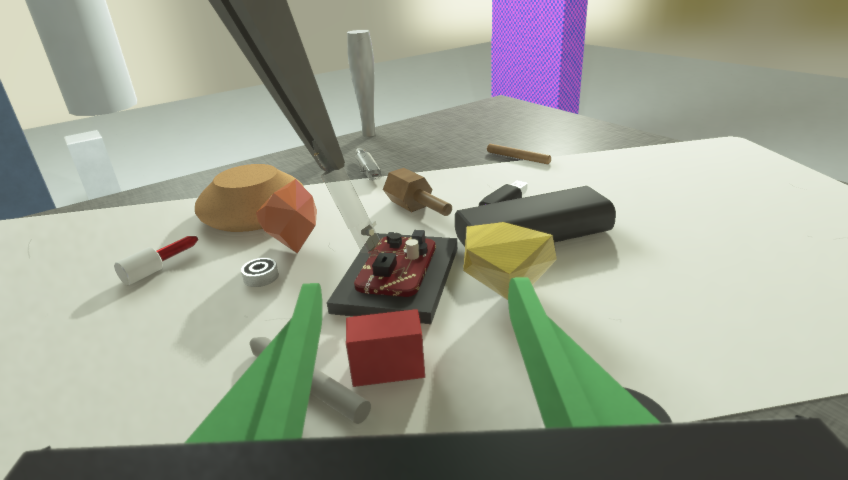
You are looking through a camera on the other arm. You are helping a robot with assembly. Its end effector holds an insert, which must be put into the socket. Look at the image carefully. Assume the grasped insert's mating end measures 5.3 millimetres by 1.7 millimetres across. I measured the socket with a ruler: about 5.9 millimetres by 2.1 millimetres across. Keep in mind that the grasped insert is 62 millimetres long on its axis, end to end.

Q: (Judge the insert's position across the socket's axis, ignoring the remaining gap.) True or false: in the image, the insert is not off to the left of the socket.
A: False
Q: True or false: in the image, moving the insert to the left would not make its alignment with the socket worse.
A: False
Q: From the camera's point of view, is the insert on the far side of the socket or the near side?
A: The far side
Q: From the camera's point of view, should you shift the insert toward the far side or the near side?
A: The near side
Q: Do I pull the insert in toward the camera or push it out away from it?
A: Pull it in toward the camera, 3.5 mm.
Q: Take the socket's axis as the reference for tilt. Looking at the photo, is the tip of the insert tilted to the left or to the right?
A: To the right.
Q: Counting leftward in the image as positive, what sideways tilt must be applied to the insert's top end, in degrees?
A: -19°
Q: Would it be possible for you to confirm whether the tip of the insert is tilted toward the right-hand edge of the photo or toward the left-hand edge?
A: It is tilted toward the right-hand edge.
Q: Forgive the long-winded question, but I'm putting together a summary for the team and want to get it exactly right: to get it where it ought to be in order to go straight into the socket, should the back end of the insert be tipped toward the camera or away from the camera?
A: Toward
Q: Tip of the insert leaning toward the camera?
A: Yes
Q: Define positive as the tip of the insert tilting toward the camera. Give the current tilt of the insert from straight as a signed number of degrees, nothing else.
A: 7
